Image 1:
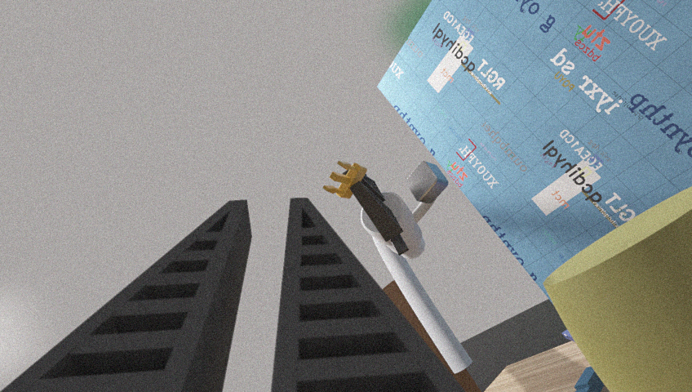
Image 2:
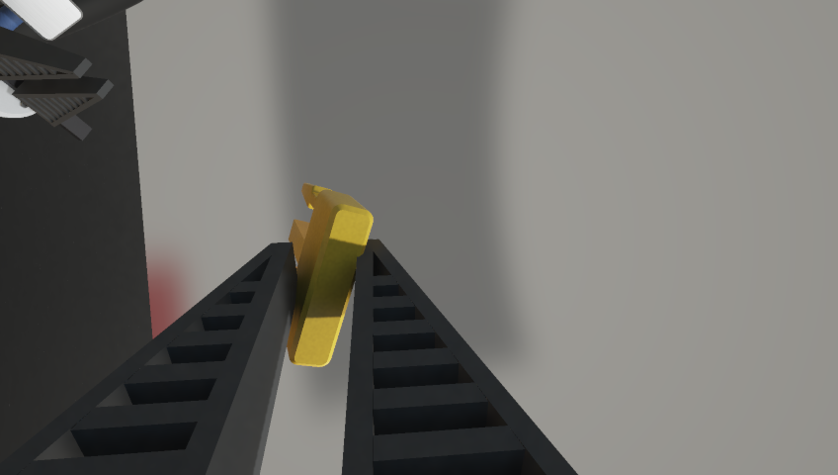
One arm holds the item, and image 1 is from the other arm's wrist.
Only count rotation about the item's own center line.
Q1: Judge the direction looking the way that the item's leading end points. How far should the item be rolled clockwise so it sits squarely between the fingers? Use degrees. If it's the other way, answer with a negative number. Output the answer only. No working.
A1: -19.9

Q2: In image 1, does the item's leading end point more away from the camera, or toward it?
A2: toward

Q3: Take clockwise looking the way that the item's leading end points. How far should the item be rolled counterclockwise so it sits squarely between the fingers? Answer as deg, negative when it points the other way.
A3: 19.9

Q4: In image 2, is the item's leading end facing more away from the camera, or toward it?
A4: away
